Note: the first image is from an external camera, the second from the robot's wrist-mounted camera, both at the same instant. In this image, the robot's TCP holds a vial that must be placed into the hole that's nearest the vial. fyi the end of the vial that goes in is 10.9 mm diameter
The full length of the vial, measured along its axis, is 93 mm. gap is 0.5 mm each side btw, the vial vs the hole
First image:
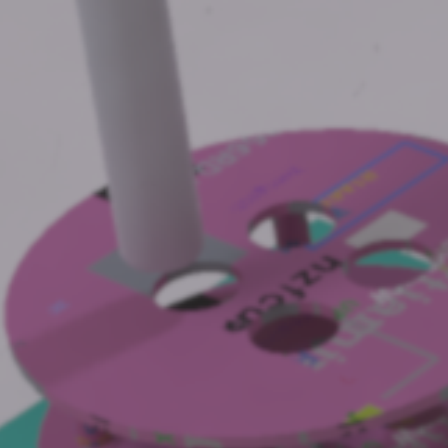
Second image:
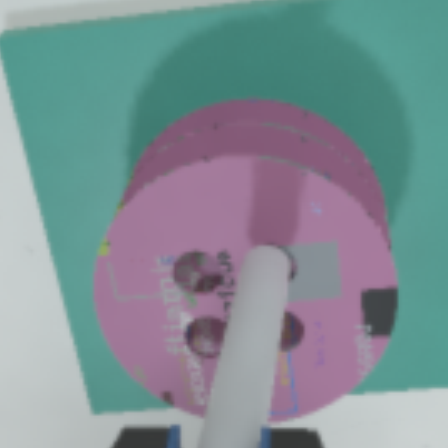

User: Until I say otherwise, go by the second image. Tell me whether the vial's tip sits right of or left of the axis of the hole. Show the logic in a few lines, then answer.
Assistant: Tip at (266, 265), hole at (271, 267)
Gap along the axis ≈ 8.0 mm
Pushed straight in, it lands at (268, 249)
Its miss has a component of 4.6 px left
Scale that way ≈ 4.32 px/mm
Offset = 4.6 / 4.32 = 1.1 mm
Final answer: Left

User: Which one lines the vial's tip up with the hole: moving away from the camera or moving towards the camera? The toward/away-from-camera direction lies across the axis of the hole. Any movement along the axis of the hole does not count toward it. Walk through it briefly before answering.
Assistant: The second image: tip at (266, 265), hole at (271, 267)
The first image: tip at (163, 251), hole at (197, 286)
Let g be the gap along the axis, d the offset away from the second image's camera, and s the offset to the right in the second image
s ≈ -1.1 mm
In the second image it looks -0.4 mm out along the axis: 0.45 g + 0.89 d = -0.4
In the first image it looks 5.2 mm out along the axis: 0.84 g + 0.25 d + 0.48 s = 5.2
Solving: g = 8.2 mm, d = -4.6 mm
Final answer: Away

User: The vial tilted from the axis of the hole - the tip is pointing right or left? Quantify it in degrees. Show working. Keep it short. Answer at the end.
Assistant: Tip at (266, 265)
50 mm back along its center line: (242, 388)
If it were straight, that would be at (255, 388)
The difference has a component of 13.3 px left
At about 5.55 px/mm, that's 13.3 / 5.55 = 2.4 mm
Its rear end leans asin(2.4 / 50) = 3° that way, so its tip points right
Final answer: 3 deg right

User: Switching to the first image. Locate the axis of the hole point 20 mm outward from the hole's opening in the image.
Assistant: (172, 154)

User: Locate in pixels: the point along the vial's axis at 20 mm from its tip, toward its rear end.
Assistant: (141, 118)

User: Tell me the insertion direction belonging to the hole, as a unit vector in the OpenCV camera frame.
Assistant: [0.05, 0.80, 0.60]

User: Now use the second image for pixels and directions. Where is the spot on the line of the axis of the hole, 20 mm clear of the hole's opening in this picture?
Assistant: (268, 308)

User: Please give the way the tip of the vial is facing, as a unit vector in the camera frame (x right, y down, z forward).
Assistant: [0.10, -0.52, 0.85]

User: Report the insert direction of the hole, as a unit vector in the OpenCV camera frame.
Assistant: [0.05, -0.52, 0.85]

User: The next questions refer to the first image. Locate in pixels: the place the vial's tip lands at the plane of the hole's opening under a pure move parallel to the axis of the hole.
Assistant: (173, 302)

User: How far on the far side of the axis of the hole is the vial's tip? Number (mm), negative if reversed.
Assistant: -3.0
